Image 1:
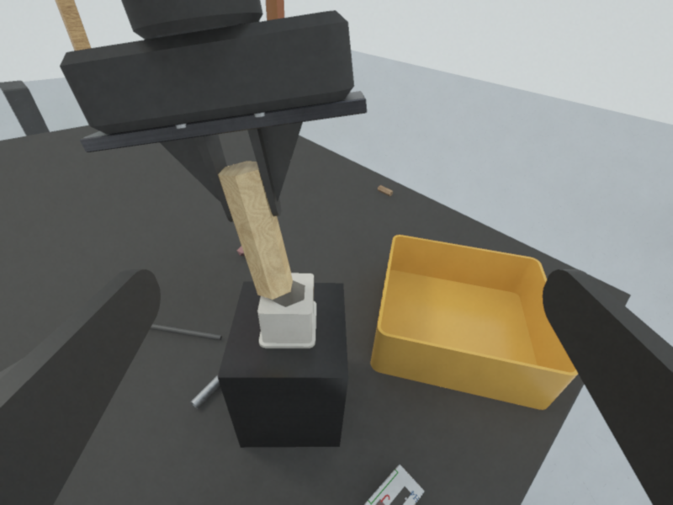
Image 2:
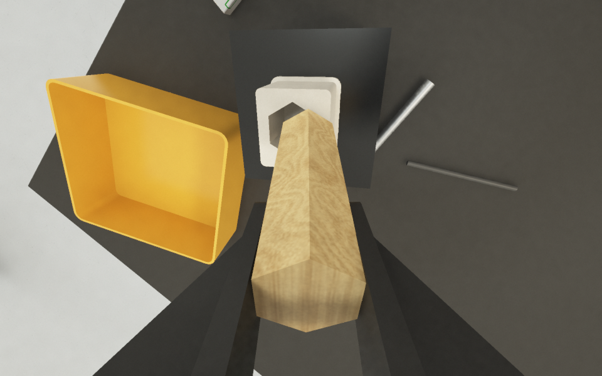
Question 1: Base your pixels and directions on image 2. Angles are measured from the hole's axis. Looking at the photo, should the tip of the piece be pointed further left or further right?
It should be pointed further right.
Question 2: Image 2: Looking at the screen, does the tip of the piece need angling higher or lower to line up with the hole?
Lower
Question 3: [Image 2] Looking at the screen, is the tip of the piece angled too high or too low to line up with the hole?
Too high
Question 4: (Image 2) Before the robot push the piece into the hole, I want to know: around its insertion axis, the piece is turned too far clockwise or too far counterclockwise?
Too far clockwise
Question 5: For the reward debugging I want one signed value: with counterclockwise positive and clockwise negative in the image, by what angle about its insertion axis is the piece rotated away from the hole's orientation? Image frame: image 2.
-2°
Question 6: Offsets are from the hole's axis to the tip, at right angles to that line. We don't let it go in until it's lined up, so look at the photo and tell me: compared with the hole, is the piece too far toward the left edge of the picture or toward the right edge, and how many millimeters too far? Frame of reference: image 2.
Toward the right edge, 6.9 mm
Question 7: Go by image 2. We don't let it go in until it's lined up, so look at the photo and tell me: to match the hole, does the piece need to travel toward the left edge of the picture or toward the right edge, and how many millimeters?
Toward the left edge, 6.9 mm
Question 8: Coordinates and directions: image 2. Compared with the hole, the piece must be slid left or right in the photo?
Left
